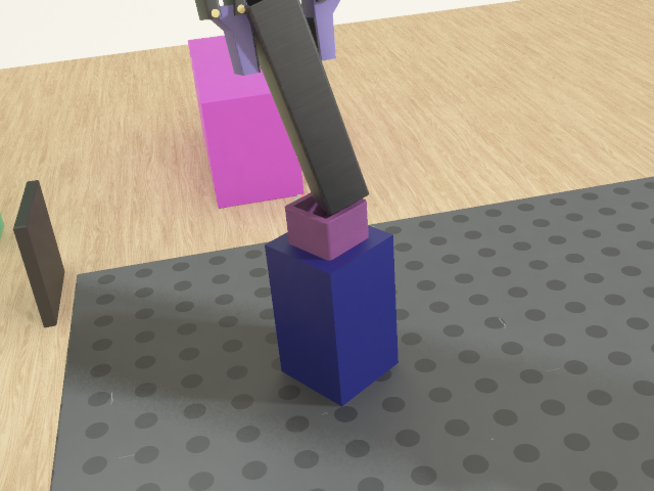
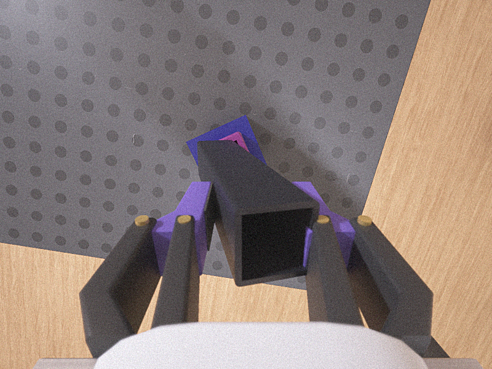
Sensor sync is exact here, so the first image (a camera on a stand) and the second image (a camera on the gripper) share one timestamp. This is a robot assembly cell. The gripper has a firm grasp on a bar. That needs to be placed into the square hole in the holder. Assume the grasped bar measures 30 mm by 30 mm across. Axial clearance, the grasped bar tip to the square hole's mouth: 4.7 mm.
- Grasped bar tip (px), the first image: (341, 197)
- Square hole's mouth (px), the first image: (325, 203)
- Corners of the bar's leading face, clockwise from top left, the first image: (313, 199), (352, 179), (370, 194), (329, 215)
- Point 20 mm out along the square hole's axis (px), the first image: (323, 176)
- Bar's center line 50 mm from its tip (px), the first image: (315, 130)
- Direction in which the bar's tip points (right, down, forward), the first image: [0.33, 0.80, 0.51]
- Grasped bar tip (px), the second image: (215, 158)
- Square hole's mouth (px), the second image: (227, 163)
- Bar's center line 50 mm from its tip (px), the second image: (227, 174)
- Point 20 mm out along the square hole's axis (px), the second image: (226, 168)
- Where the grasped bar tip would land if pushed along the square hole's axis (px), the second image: (216, 157)
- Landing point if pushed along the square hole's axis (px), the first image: (341, 203)

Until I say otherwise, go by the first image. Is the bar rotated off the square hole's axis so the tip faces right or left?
Right

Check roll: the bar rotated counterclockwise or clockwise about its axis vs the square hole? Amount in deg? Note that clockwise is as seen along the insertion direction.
Clockwise, 23.7°

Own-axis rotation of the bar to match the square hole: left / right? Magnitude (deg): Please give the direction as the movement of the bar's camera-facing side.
Right, 23.7°

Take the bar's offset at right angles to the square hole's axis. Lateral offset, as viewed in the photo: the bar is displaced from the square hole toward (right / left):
Right

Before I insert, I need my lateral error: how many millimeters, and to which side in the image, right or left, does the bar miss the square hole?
10.7 mm, right

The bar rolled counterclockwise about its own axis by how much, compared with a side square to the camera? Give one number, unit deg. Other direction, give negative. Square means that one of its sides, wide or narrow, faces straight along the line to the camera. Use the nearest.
+13.8

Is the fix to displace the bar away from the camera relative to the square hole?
Yes

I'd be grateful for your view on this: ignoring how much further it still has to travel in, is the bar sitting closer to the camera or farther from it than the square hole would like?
closer

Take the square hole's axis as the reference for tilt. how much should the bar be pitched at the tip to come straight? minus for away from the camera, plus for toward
+1.8°

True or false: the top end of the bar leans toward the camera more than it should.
True

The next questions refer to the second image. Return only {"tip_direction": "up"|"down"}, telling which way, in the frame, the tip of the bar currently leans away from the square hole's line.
{"tip_direction": "up"}

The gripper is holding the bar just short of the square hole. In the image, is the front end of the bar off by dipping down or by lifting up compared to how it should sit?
up
